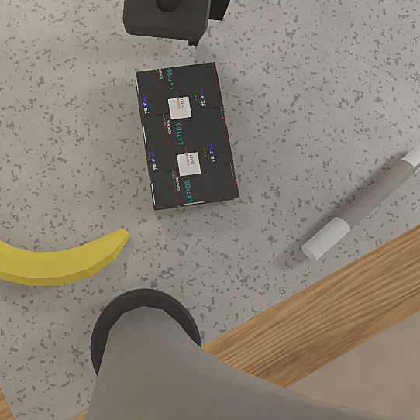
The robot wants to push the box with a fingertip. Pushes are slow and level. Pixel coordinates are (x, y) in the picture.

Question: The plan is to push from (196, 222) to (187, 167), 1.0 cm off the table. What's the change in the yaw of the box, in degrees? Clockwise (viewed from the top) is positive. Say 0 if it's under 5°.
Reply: 0
